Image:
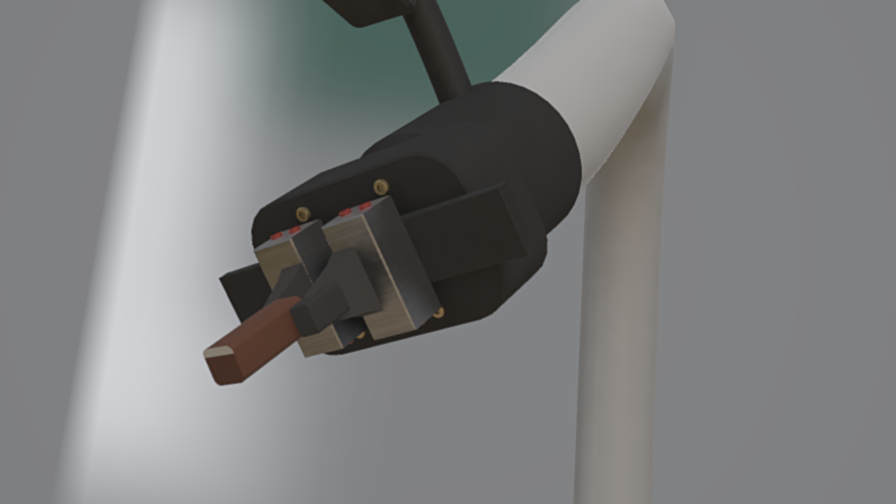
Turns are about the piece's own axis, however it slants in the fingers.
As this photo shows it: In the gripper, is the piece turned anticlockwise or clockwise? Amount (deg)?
4.6 deg clockwise
